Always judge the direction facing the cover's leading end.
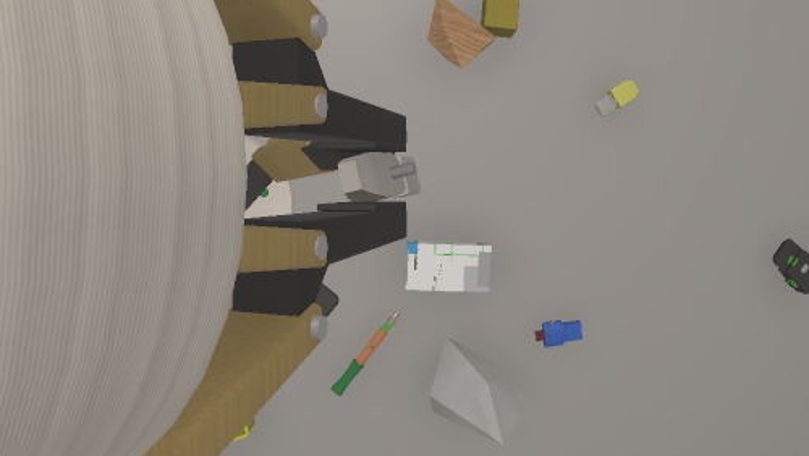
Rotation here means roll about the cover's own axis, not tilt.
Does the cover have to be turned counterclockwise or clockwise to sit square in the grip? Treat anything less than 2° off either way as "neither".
counterclockwise
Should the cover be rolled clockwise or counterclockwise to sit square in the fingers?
counterclockwise
